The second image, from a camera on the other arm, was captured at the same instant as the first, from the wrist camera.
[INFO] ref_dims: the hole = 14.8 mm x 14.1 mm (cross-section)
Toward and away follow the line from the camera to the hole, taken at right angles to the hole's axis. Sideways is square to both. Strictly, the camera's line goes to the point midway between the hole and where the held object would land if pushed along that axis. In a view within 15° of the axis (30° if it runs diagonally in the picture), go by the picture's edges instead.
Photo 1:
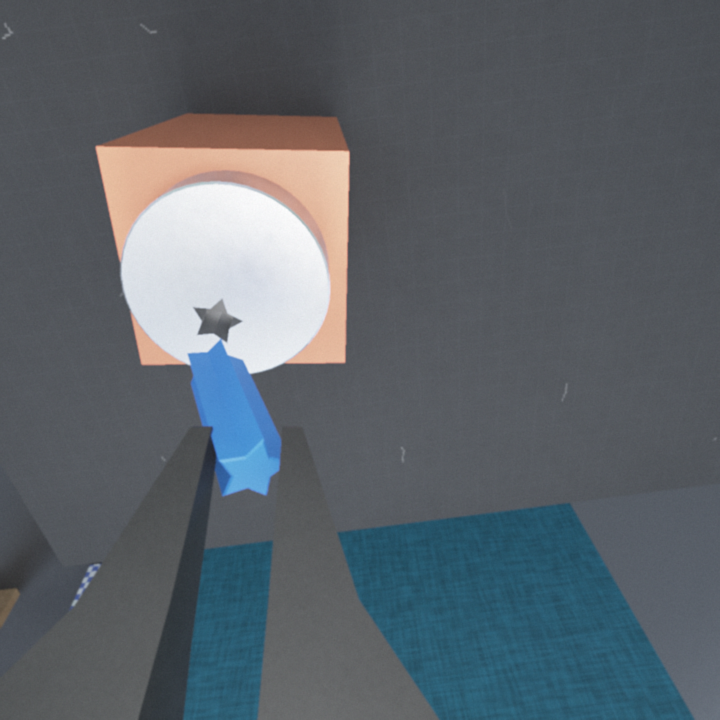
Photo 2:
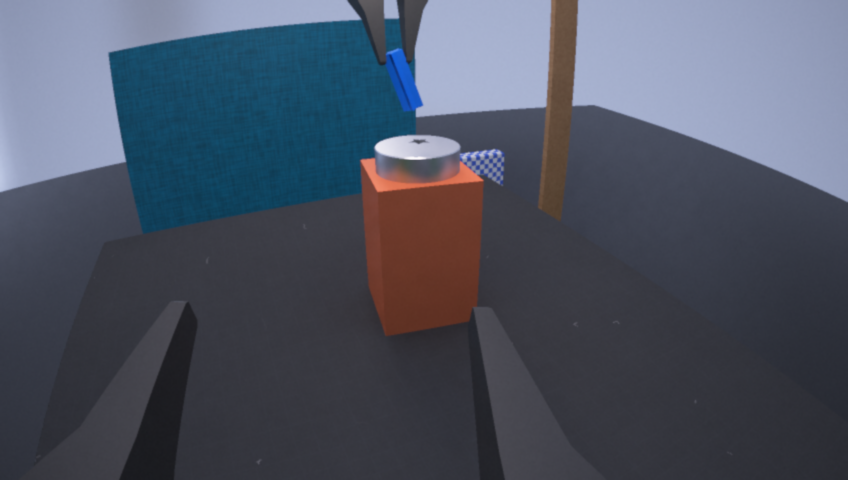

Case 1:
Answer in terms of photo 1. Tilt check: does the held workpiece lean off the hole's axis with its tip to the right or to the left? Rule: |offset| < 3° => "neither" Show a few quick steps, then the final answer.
Tip at (213, 363)
30 mm back along its center line: (239, 433)
If it were straight, that would be at (186, 439)
The difference has a component of 47.2 px to the right
At about 5.02 px/mm, that's 47.2 / 5.02 = 9.4 mm
Its back end leans asin(9.4 / 30) = 18° that way, so its tip points to the left
Final answer: left
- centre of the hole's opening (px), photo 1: (216, 321)
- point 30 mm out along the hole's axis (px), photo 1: (195, 375)
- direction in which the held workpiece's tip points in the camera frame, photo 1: [-0.40, -0.47, 0.79]
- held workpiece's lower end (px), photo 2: (414, 107)
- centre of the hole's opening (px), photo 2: (419, 141)
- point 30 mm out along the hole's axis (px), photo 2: (418, 99)
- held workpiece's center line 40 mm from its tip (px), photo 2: (393, 54)
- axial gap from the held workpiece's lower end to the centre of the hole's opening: 24.2 mm
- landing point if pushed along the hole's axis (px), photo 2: (414, 141)
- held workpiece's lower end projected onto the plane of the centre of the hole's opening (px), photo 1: (228, 321)
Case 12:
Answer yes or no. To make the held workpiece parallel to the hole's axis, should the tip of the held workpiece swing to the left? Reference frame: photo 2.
yes
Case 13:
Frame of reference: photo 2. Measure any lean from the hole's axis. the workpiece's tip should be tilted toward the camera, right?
yes
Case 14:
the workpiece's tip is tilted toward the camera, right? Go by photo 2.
no
